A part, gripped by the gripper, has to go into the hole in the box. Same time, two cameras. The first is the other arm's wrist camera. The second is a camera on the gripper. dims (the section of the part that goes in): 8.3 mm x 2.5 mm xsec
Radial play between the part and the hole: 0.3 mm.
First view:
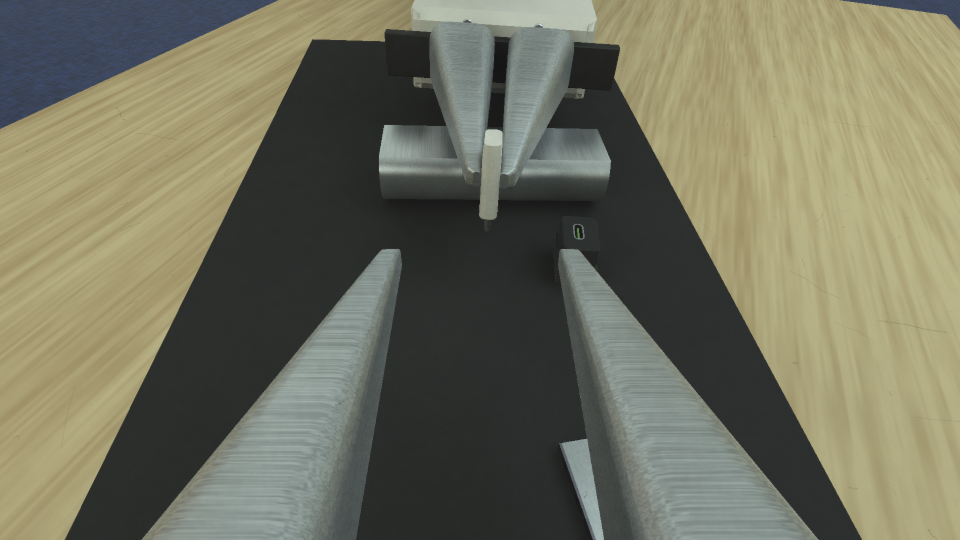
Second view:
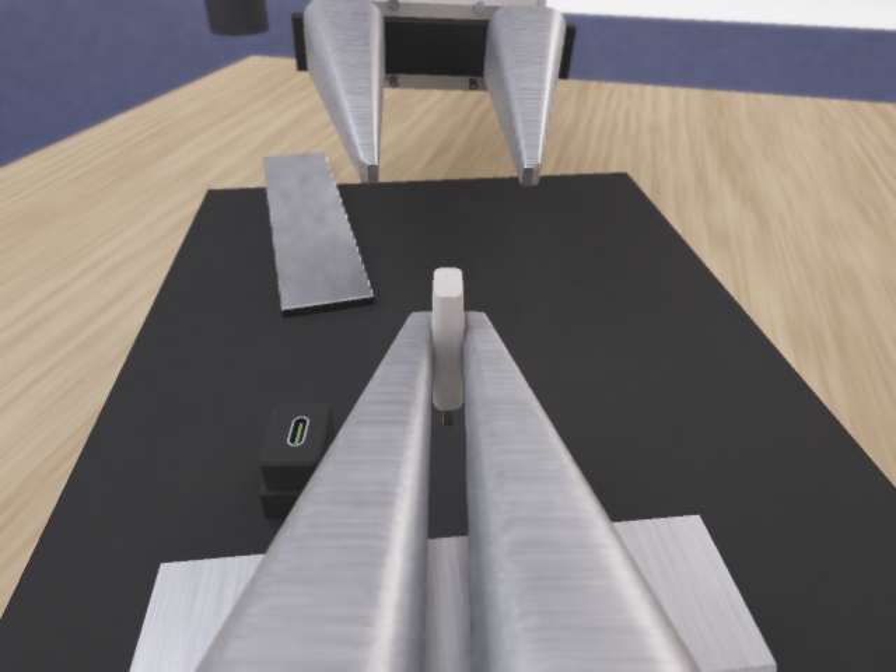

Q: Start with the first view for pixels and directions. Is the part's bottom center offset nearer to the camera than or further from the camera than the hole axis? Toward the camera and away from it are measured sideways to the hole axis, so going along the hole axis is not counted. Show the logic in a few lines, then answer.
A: The first view: bottom at [487, 225], hole at [578, 231]
The second view: bottom at [447, 415], hole at [298, 431]
Let g be the gap along the axis, d the offset away from the first view's camera, and s the offset to the right in the first view
s ≈ -35.1 mm
In the first view it looks -4.1 mm out along the axis: 0.8 g + 0.6 d + 0.06 s = -4.1
In the second view it looks -3.9 mm out along the axis: 0.73 g - 0.63 d + 0.27 s = -3.9
Solving: g = 2.2 mm, d = -6.3 mm
Answer: Nearer
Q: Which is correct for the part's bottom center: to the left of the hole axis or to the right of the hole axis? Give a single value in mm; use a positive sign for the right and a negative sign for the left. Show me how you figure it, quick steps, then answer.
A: Bottom at [487, 225], hole at [578, 231]
Gap along the axis ≈ 2.2 mm
Pushed straight in, it lands at [487, 229]
Its miss has a component of 90.9 px to the left
Scale that way ≈ 2.59 px/mm
Offset = 90.9 / 2.59 = 35.1 mm
Answer: -35.1
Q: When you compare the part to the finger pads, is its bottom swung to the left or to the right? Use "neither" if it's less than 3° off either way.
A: neither
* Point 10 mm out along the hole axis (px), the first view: [583, 210]
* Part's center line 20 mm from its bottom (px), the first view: [490, 180]
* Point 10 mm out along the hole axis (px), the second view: [292, 399]
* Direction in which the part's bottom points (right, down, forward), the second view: [0.00, 0.81, 0.59]
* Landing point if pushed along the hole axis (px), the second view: [447, 421]
